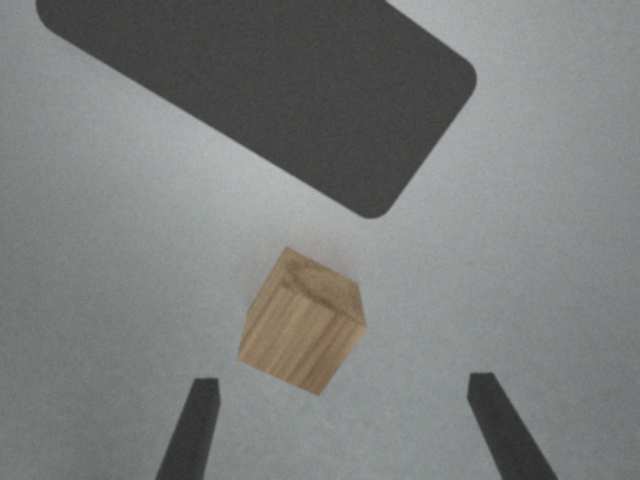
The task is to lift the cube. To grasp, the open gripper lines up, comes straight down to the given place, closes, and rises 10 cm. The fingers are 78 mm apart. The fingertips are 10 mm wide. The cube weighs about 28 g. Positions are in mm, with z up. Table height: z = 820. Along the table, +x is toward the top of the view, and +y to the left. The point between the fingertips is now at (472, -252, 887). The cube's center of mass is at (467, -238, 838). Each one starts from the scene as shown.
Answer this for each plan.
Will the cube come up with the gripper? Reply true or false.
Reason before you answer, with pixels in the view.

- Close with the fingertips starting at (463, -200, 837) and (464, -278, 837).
Open fingertips: (210, 326) and (398, 323)
Their height above the table: 17 mm
Way in: clear.
The fingers overlap it by 19 mm from their tips.
Width at the pads: 45 mm
Once gripped, the pads press on it about 10° from head-on.
Weight: about 28 g
Center of mass: (301, 318), 4 mm horizontally from the middle of where it's gripped
The pads can hold that.
Answer: true

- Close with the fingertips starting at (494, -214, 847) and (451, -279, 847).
Open fingertips: (236, 269) and (403, 363)
Their height above the table: 27 mm
Way in: clear.
The fingers overlap it by 9 mm from their tips.
Width at the pads: 36 mm
Once gripped, the pads press on it head-on.
Weight: about 28 g
Center of mass: (301, 318), 10 mm horizontally from the middle of where it's gripped
The pads can hold that.
Answer: true

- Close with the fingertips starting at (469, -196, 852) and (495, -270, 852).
Open fingertips: (193, 336) and (388, 270)
Their height above the table: 32 mm
Way in: clear.
The fingers overlap it by 4 mm from their tips.
They meet a corner or a slope.
That's too steep for friction to hold.
Answer: false

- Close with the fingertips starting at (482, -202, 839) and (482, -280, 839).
Open fingertips: (211, 288) and (408, 285)
Their height above the table: 19 mm
Way in: clear.
The fingers overlap it by 17 mm from their tips.
They meet a corner or a slope.
That's too steep for friction to hold.
Answer: false

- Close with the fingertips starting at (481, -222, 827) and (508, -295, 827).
Open fingertips: (264, 276) and (444, 215)
Their height above the table: 7 mm
Way in: a finger hits the cube at (261, 323).
Answer: false
